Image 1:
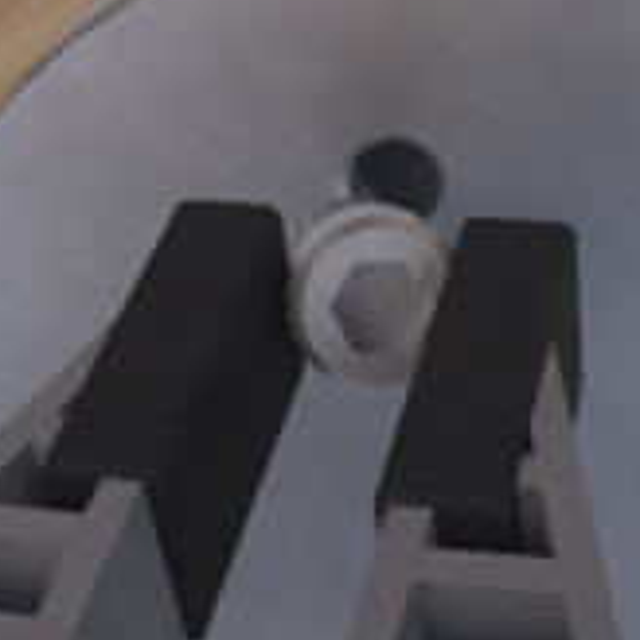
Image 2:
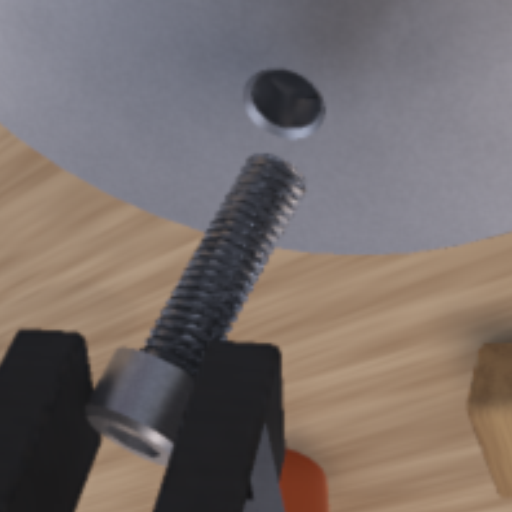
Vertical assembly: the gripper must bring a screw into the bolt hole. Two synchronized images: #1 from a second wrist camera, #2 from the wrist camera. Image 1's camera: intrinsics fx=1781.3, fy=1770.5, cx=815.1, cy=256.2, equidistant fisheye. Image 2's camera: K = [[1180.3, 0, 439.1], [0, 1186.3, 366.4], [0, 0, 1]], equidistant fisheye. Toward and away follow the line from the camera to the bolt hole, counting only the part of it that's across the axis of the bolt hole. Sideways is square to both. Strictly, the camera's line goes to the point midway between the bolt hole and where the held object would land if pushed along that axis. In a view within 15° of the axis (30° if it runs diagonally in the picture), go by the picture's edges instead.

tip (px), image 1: (346, 240)
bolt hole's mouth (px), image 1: (394, 189)
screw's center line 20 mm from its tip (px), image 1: (363, 274)
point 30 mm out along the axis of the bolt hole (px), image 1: (360, 336)
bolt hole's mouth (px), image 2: (283, 104)
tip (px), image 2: (278, 172)
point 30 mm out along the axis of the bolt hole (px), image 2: (201, 272)
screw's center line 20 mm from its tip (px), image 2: (198, 317)
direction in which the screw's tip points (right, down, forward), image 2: [0.38, -0.85, 0.37]
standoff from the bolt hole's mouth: 12.3 mm
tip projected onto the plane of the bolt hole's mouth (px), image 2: (307, 109)
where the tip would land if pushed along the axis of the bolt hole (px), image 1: (361, 186)
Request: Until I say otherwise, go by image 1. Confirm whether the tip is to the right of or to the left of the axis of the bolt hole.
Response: left
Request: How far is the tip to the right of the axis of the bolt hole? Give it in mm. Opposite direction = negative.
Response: -3.0
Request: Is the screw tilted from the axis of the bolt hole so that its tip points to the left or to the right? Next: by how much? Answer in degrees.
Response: left, 6 degrees
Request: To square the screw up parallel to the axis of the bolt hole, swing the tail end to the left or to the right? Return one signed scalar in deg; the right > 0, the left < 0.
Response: -6
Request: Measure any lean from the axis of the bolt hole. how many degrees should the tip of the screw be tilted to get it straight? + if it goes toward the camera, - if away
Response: +19°
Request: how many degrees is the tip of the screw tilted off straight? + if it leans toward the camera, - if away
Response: -19°
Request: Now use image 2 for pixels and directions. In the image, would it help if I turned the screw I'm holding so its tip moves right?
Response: No
